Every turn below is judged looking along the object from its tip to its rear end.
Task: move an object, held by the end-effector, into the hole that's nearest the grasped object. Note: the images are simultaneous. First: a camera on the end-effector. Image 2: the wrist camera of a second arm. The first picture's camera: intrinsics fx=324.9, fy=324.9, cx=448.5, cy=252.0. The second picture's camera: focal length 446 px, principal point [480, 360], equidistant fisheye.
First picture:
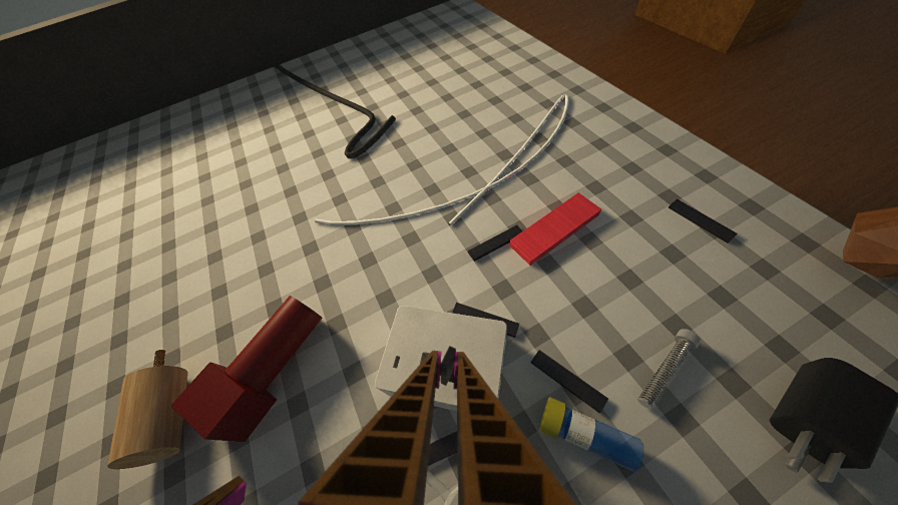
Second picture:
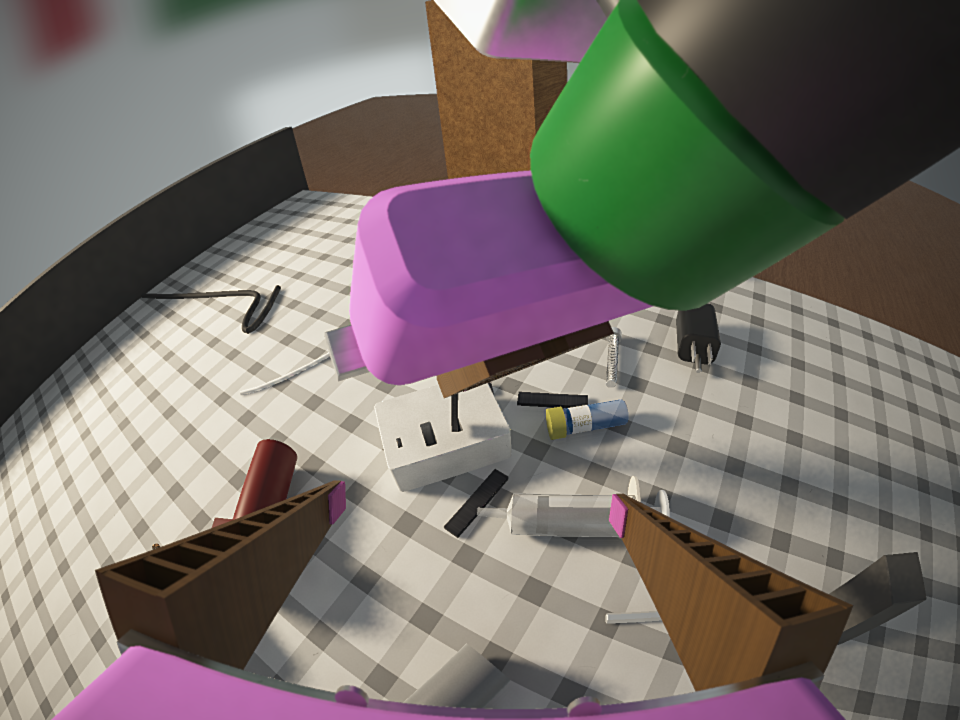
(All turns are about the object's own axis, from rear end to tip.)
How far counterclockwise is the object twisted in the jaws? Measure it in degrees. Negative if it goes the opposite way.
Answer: 23
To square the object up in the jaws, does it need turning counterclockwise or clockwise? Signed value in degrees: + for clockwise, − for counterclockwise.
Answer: 23
